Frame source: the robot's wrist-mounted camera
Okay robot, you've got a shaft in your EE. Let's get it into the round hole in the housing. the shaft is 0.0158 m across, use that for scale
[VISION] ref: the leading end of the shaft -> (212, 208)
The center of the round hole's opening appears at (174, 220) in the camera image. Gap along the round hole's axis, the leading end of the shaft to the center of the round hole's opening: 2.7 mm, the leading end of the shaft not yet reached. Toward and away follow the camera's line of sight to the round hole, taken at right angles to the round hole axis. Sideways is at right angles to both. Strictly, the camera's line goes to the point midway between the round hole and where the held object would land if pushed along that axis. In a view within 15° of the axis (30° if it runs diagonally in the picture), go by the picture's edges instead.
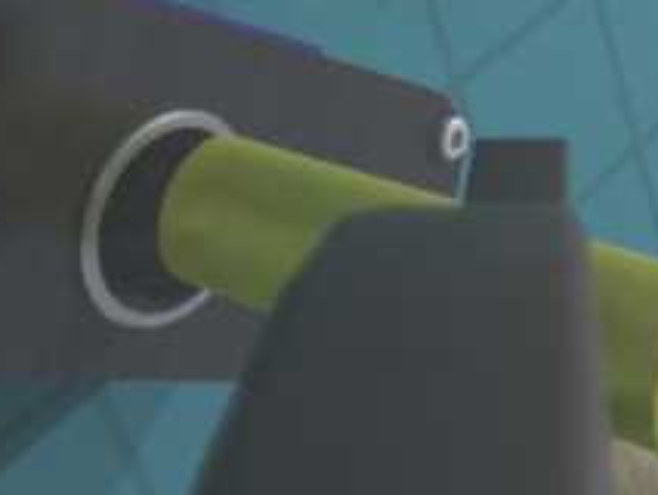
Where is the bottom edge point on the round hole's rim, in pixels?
(137, 313)

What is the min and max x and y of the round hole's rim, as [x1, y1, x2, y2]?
[96, 126, 243, 314]

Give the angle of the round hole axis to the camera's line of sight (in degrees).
46°

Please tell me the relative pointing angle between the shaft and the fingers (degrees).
61°

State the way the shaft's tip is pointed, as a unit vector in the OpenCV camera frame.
[-0.86, -0.15, 0.49]

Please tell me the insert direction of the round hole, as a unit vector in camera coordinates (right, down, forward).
[-0.81, -0.13, 0.57]

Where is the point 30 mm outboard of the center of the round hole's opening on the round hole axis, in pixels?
(392, 299)

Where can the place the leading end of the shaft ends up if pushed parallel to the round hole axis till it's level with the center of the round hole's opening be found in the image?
(194, 202)

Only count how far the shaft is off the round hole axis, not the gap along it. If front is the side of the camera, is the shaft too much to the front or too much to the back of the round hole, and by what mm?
Too much to the back, 1.9 mm.

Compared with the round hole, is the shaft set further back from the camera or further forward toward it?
Further back

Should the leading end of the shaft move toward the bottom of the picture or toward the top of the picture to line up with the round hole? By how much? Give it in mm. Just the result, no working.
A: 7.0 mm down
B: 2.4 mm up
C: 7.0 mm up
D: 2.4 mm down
D

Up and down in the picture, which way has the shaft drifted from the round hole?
Up

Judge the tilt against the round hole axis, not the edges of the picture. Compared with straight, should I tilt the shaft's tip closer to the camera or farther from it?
Farther from the camera.

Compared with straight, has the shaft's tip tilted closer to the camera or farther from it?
Closer to the camera.

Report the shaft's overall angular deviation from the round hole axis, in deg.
5°
